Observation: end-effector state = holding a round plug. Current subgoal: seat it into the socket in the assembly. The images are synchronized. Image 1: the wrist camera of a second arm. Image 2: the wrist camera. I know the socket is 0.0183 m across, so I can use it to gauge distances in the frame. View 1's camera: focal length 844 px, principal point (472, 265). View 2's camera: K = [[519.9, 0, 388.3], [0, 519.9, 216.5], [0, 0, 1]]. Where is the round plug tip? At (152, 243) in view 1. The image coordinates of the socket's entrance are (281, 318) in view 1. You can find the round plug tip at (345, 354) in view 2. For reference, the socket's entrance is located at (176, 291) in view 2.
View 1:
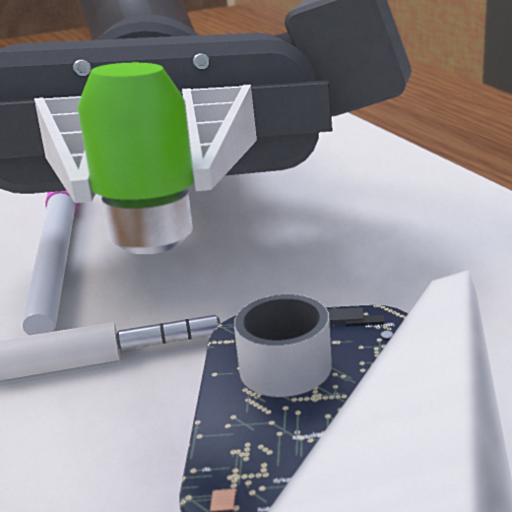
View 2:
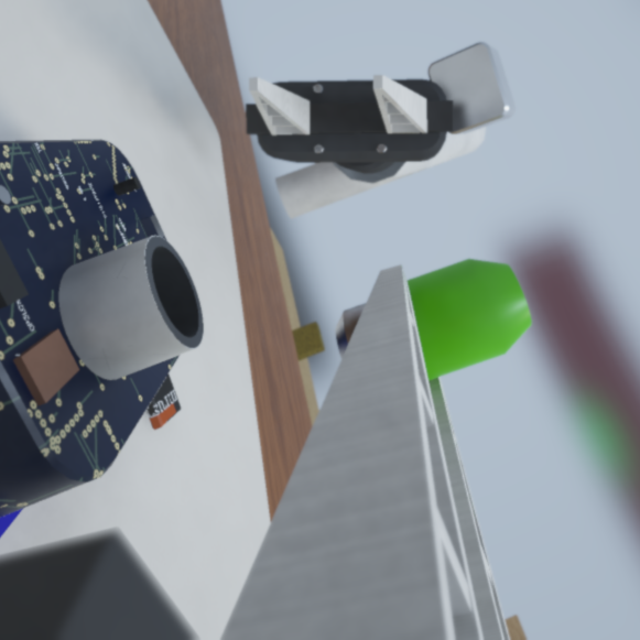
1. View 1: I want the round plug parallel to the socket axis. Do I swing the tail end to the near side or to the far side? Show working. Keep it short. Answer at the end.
If it were straight, the round plug would be seen about 62° from end-on
It's seen about 68° from end-on
Its tail end leans 68 - 62 = 6° to the far side, so its tip points to the near side
=> near side
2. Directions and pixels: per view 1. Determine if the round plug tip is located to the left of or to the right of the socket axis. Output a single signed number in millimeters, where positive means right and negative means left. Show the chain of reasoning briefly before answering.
Tip at (152, 243), socket at (281, 318)
Gap along the axis ≈ 24.6 mm
Pushed straight in, it lands at (168, 334)
Its miss has a component of 115.0 px left
Scale that way ≈ 4.35 px/mm
Offset = 115.0 / 4.35 = 26.4 mm
=> -26.4
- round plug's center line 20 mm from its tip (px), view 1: (139, 155)
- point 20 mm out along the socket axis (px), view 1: (275, 247)
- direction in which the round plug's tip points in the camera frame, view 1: [-0.03, 0.91, 0.41]
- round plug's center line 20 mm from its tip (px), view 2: (435, 322)
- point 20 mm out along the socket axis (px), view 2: (276, 253)
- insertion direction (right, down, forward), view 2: [-0.93, 0.35, -0.07]
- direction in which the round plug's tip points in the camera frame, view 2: [-0.94, 0.33, 0.03]
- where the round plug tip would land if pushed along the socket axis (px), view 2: (233, 398)
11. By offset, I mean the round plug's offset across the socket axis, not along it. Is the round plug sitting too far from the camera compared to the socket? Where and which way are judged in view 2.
Yes
